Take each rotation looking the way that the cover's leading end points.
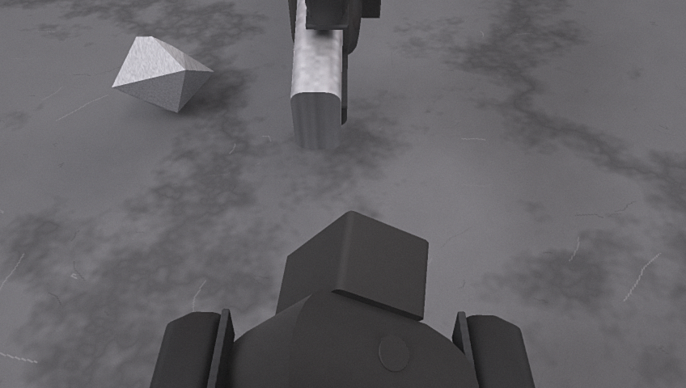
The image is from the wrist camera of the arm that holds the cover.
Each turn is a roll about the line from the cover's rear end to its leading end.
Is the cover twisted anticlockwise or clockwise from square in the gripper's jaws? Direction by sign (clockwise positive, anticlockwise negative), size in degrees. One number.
+29.2

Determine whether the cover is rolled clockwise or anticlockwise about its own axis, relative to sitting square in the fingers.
clockwise
